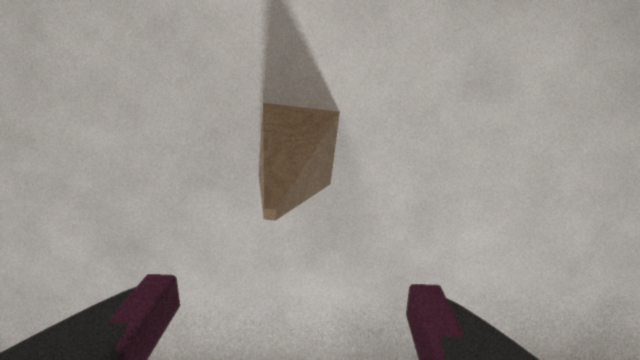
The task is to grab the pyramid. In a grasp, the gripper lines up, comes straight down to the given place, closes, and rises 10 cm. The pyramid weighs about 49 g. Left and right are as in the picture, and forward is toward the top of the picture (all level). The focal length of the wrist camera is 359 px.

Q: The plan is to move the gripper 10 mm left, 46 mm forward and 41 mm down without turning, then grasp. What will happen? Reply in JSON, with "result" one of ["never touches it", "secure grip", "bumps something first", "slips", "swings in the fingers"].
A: {"result": "never touches it"}

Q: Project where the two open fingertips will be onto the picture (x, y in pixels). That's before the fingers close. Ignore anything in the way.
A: [182, 117] and [367, 121]

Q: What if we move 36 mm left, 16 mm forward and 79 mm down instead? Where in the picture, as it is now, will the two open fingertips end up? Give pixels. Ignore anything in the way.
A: [168, 163] and [304, 167]

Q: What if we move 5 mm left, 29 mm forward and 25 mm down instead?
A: [182, 172] and [383, 178]
